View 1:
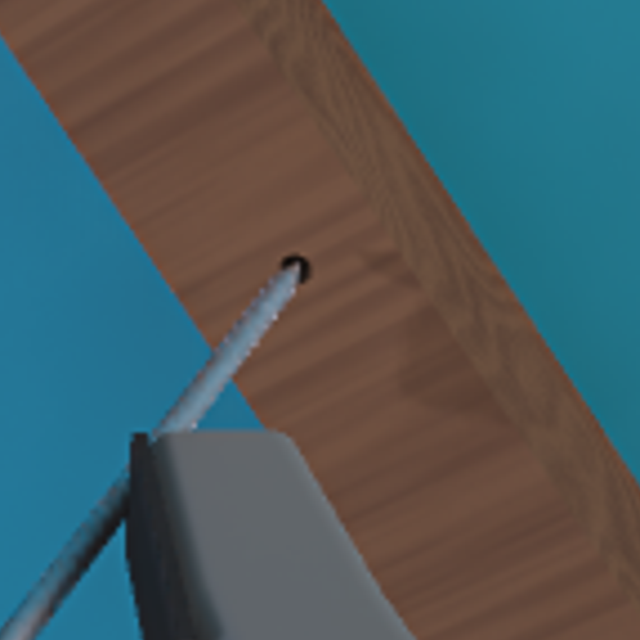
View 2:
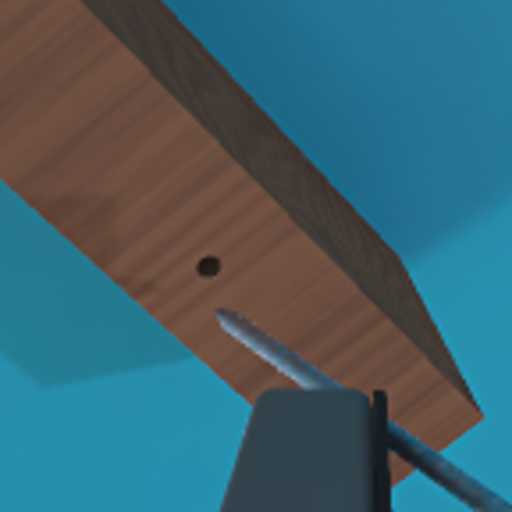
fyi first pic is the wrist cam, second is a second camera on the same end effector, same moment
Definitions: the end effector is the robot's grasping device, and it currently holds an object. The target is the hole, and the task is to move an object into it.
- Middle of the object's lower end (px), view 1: (298,264)
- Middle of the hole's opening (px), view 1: (295,270)
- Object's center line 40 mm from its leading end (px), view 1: (49,593)
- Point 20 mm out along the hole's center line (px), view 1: (277,379)
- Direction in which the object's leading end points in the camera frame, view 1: [0.54, -0.42, 0.73]
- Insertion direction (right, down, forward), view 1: [0.26, -0.28, 0.92]
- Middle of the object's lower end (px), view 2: (214,309)
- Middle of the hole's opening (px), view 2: (208,267)
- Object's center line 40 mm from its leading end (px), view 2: (464,488)
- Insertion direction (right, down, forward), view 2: [-0.26, -0.47, 0.84]
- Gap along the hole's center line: 4.0 mm
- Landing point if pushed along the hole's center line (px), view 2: (206,285)
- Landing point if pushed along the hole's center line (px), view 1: (301,245)
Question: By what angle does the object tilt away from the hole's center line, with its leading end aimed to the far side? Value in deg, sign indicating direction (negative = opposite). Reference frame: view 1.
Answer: -13.2
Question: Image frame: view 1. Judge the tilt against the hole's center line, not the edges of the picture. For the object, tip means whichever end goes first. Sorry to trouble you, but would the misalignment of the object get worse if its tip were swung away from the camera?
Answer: No
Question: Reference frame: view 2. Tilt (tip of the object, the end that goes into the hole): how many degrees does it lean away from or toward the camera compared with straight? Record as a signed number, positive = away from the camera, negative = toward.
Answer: 7.5°
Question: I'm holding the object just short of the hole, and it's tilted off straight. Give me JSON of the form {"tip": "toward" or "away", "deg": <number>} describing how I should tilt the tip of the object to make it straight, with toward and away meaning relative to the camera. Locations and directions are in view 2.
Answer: {"tip": "toward", "deg": 7.5}
